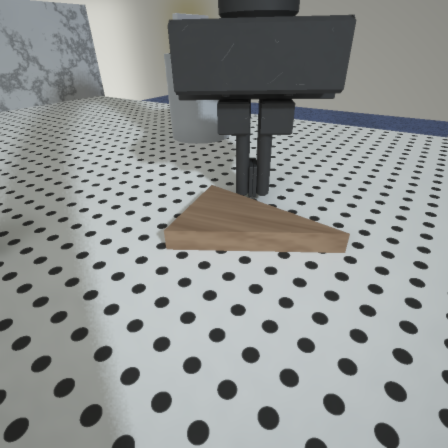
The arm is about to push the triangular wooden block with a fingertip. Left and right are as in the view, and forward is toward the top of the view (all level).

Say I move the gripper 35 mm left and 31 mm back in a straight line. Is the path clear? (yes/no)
no
